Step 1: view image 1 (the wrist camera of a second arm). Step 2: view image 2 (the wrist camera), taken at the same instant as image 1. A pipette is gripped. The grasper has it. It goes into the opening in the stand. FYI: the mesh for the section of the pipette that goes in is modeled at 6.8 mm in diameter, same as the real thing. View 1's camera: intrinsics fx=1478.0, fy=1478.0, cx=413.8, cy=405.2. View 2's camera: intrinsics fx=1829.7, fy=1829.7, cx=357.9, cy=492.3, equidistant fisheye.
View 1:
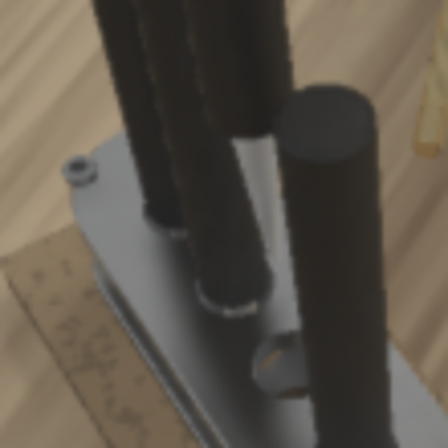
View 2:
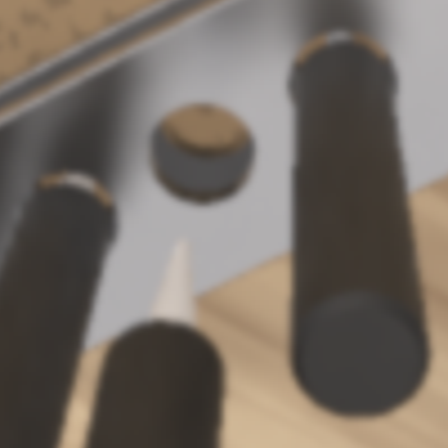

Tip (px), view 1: [274, 258]
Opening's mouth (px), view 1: [293, 364]
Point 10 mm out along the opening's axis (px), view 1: [288, 330]
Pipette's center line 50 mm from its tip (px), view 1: [235, 5]
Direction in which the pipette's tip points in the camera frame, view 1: [0.01, 0.52, 0.85]
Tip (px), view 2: [183, 244]
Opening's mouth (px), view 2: [202, 154]
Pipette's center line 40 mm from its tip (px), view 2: [157, 411]
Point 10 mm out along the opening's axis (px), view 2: [197, 182]
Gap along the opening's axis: 28 mm
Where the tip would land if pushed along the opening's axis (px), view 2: [196, 158]
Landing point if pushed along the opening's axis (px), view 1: [290, 361]
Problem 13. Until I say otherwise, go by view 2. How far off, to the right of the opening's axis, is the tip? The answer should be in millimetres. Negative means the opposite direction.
-1
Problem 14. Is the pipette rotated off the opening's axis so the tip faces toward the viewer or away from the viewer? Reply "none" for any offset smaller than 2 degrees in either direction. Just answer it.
none
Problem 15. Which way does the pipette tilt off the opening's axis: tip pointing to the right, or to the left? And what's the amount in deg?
0 degrees
